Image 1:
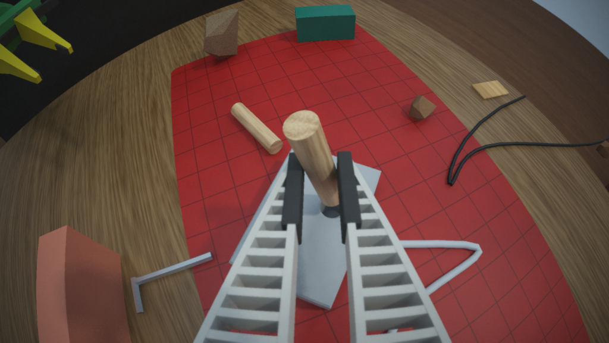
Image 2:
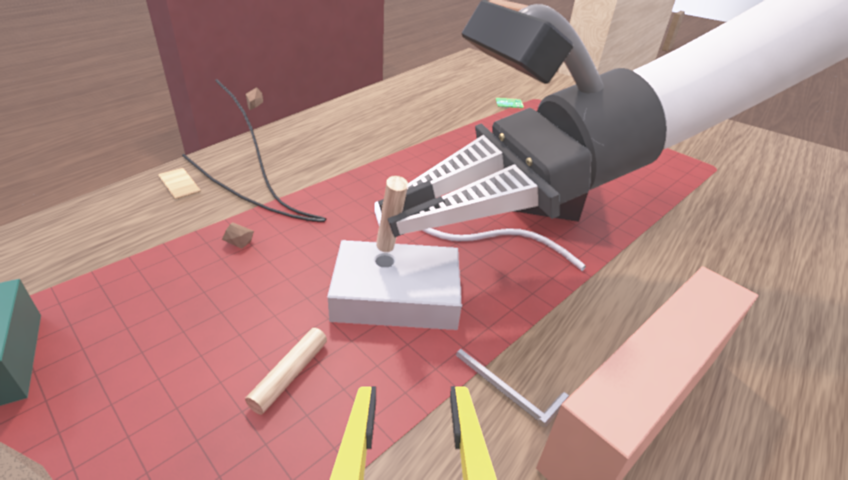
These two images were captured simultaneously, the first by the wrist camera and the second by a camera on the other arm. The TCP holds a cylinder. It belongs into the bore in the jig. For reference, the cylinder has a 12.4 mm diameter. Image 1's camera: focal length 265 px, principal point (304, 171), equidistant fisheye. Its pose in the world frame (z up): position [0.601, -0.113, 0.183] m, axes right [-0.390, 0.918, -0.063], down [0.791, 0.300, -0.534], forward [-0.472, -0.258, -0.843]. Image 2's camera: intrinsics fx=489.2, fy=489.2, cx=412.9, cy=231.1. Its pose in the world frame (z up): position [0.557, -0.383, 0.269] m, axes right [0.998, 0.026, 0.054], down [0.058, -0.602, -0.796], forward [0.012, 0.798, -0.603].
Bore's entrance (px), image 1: (332, 206)
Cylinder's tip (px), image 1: (332, 195)
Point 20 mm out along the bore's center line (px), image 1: (333, 188)
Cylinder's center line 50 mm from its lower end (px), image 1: (305, 135)
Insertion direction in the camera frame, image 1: [0.06, 0.53, 0.84]
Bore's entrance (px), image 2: (384, 260)
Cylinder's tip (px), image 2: (385, 245)
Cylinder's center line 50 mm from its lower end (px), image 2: (395, 190)
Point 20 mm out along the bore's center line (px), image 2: (385, 236)
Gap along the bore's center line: 13 mm
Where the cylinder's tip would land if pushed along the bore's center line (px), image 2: (385, 260)
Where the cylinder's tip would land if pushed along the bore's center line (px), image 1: (331, 206)

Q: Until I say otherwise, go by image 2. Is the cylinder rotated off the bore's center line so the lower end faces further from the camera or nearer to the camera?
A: Further

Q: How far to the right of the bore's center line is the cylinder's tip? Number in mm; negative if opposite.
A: 0

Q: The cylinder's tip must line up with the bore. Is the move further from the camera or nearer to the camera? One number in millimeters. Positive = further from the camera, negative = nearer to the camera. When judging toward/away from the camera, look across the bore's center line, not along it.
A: 0

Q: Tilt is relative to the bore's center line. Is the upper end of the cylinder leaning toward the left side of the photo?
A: No
